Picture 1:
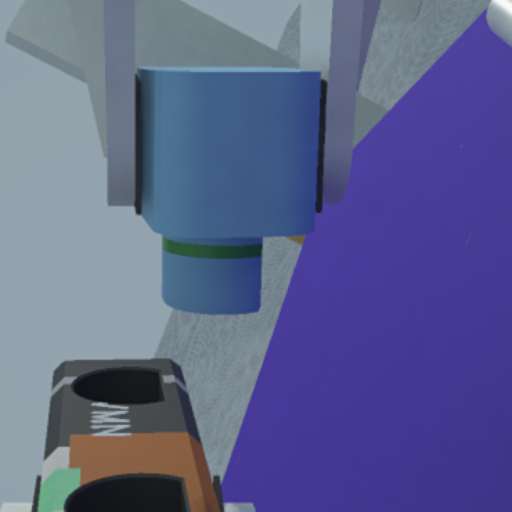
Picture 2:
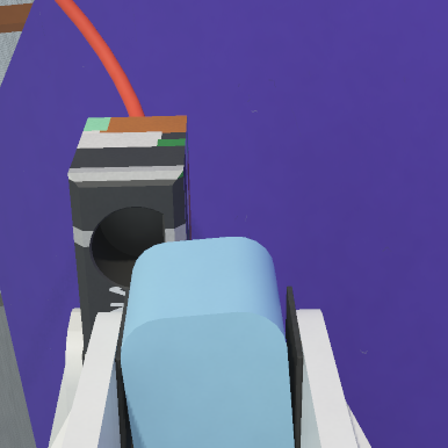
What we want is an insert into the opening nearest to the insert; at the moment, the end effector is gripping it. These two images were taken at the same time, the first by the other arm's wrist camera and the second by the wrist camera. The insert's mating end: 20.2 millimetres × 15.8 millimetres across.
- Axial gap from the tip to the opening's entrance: 15 mm
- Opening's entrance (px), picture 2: [137, 249]
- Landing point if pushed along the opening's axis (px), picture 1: [217, 384]
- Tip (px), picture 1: [218, 301]
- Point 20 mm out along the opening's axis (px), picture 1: [128, 277]
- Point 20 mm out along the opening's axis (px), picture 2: [129, 298]
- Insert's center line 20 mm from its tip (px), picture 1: [220, 189]
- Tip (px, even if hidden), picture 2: [208, 288]
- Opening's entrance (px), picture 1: [129, 384]
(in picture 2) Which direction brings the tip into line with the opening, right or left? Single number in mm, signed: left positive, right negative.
16
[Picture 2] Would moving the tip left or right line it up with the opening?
Left
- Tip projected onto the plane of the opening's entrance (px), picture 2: [208, 251]
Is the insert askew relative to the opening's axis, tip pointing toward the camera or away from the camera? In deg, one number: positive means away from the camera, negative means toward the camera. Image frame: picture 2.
1
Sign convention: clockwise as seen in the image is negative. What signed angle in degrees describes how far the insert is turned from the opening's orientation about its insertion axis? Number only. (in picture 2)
4
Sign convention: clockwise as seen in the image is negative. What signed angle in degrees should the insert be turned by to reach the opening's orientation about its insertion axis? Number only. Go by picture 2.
-4
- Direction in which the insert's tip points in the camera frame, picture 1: [0.00, 0.98, 0.22]
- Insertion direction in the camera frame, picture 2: [0.00, -0.36, 0.93]
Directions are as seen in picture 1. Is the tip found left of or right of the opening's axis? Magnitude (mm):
16 mm right
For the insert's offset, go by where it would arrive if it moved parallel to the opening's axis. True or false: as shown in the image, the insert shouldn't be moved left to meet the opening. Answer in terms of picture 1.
False
